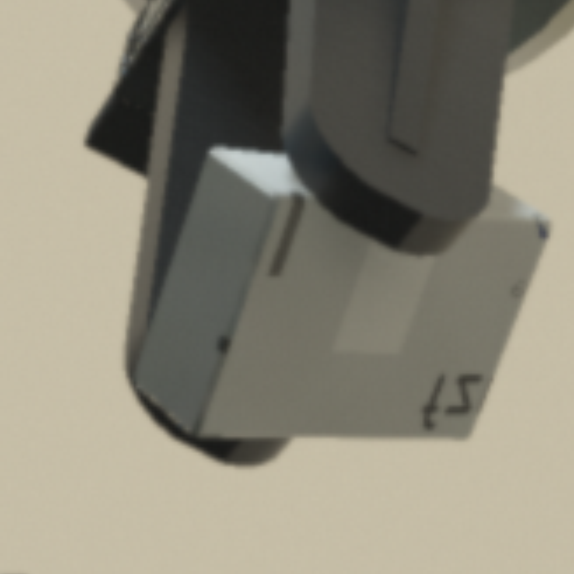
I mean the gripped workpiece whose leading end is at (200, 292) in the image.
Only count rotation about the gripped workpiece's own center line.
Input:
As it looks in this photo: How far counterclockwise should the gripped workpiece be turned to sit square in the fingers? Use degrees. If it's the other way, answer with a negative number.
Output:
-23
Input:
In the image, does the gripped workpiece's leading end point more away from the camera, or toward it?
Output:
toward
